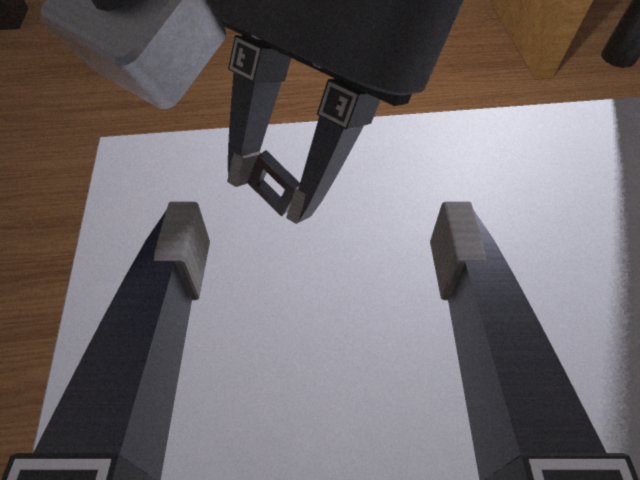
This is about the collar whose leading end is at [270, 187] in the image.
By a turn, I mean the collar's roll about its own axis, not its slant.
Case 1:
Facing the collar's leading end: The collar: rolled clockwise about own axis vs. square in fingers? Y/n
Yes
